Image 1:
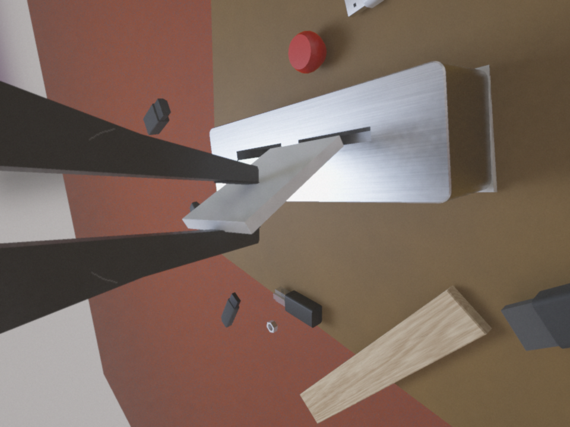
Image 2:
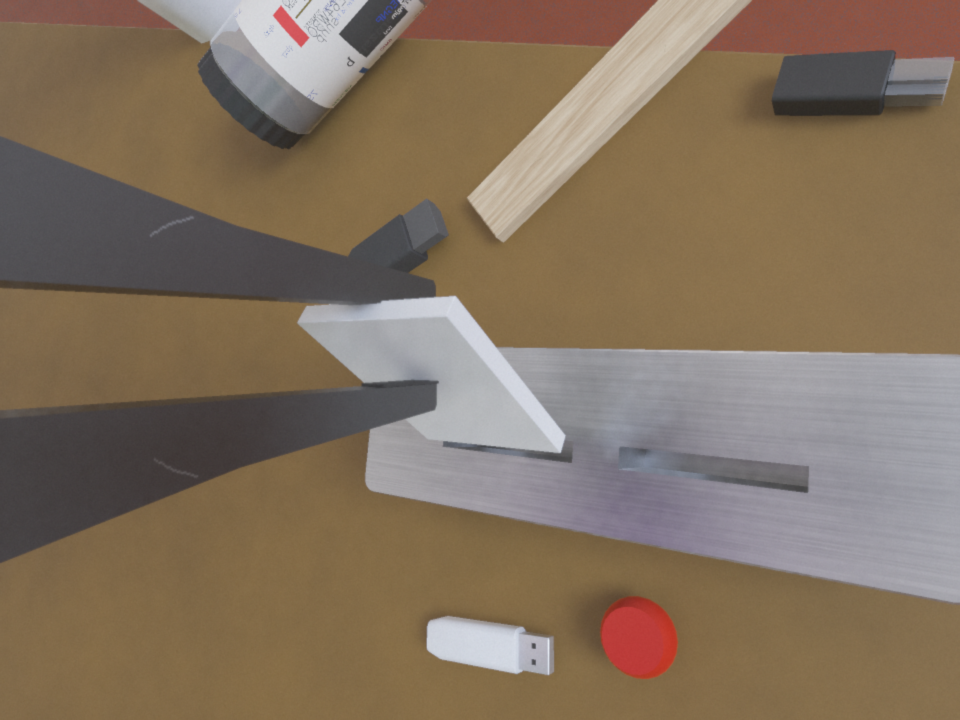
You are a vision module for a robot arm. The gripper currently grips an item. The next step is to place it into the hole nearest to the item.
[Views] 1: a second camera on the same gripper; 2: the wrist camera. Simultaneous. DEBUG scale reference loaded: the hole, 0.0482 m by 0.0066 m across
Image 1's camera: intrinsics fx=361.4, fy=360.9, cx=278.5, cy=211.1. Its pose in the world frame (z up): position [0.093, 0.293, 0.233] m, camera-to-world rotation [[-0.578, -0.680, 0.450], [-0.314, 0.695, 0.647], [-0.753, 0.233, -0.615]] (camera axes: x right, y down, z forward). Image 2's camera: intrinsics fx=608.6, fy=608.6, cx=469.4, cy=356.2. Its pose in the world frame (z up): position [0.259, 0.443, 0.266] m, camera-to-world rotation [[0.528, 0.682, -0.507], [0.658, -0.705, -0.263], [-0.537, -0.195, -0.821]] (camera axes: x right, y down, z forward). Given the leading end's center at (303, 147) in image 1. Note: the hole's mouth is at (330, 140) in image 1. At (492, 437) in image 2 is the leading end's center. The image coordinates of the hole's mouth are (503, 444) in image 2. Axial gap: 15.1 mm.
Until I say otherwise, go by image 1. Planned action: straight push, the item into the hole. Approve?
No. Tilt the item's rear end 26.5 degrees up in the image and 4.1 degrees away from the camera, pivoting on its leading end. Shift the item 0.3 cm up in the image and 0.4 cm toward the camera. Then push it straight in.
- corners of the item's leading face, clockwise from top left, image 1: (270, 148), (339, 135), (344, 145), (274, 157)
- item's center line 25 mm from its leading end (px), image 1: (271, 174)
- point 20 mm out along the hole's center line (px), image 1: (302, 141)
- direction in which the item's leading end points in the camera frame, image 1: [0.61, -0.59, 0.53]
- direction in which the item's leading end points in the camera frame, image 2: [0.48, 0.56, 0.68]
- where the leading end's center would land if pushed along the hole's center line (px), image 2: (516, 438)
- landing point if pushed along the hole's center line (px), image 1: (324, 145)
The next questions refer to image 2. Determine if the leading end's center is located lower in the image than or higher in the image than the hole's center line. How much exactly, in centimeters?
0.2 cm higher
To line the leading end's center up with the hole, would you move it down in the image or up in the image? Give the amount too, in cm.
0.2 cm down
